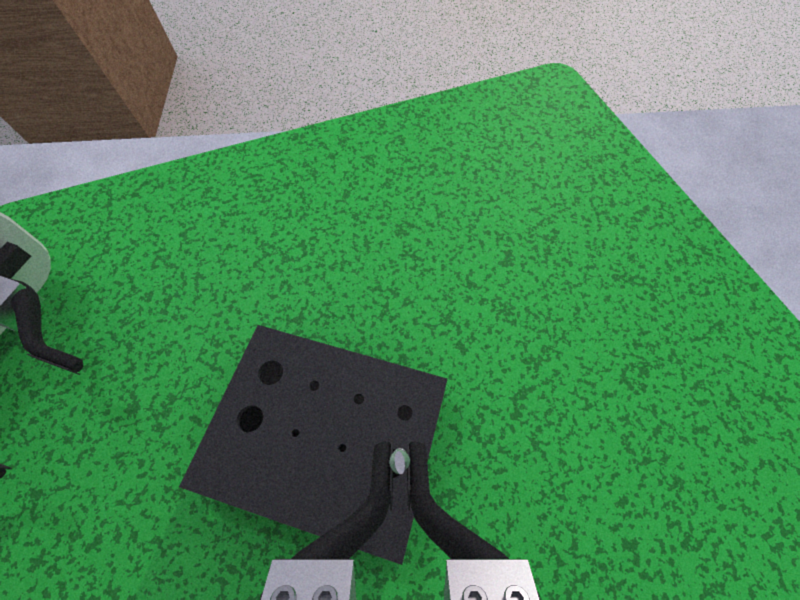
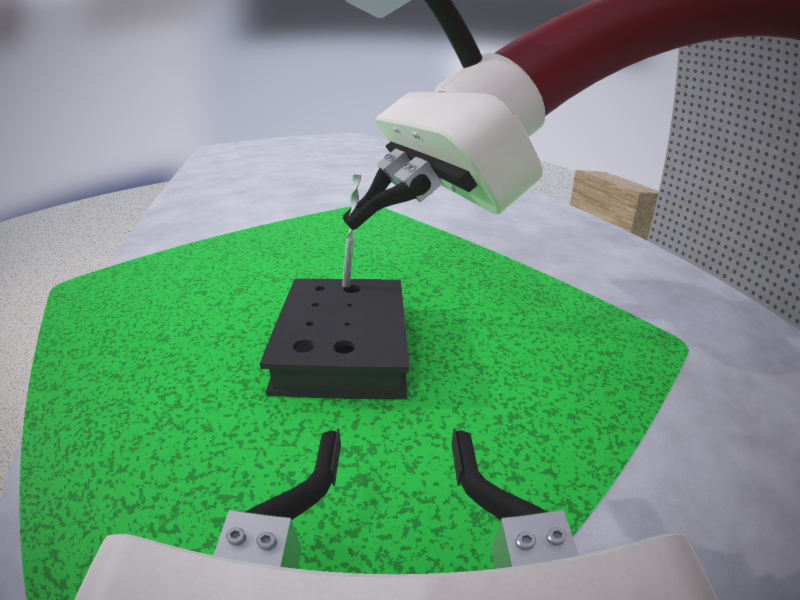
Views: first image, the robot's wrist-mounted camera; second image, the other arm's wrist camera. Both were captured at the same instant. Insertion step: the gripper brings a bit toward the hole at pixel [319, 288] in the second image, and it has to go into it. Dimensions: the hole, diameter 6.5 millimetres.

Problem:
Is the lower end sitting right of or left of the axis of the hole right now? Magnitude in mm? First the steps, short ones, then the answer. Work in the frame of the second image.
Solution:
Lower end at [346, 286], hole at [319, 288]
Gap along the axis ≈ 0.4 mm
Pushed straight in, it lands at [346, 286]
Its miss has a component of 26.1 px right
Scale that way ≈ 1.56 px/mm
Offset = 26.1 / 1.56 = 16.7 mm
So: 16.7 mm right
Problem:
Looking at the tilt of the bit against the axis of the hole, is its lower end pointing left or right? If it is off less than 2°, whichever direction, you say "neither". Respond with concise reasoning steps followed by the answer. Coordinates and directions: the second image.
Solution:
Lower end at [346, 286]
50 mm back along its center line: [353, 210]
If it were straight, that would be at [344, 210]
The difference has a component of 9.2 px right
At about 1.7 px/mm, that's 9.2 / 1.7 = 5.4 mm
Its top leans asin(5.4 / 50) = 6° that way, so its lower end points left
So: left
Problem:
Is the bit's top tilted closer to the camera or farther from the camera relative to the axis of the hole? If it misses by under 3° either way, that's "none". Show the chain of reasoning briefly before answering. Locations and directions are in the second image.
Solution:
If it were straight, the bit would be seen about 63° from end-on
It's seen about 64° from end-on
Its top leans 64 - 63 = 1° farther from the camera, so its lower end points closer to the camera
So: none
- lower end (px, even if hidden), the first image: [400, 454]
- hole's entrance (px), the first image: [404, 412]
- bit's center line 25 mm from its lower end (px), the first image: [399, 456]
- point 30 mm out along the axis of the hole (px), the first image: [405, 396]
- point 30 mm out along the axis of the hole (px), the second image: [317, 244]
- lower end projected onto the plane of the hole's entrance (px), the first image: [400, 454]
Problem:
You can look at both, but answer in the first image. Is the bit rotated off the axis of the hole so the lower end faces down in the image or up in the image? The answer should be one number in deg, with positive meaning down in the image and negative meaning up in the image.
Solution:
-6
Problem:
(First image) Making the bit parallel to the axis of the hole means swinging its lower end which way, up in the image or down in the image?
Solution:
down
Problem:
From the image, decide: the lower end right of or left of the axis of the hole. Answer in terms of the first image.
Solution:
left
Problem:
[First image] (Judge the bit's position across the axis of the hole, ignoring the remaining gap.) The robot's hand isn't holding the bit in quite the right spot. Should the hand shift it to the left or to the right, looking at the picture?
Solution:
It should shift it to the right.
